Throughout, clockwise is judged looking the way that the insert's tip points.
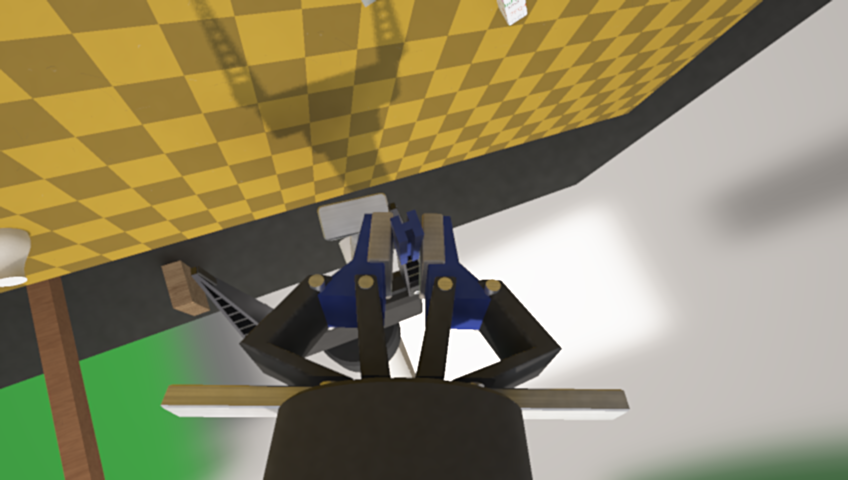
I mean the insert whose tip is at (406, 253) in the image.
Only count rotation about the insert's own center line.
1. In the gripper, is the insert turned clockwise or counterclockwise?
Counterclockwise
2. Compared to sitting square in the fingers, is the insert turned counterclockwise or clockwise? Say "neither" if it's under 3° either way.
Counterclockwise
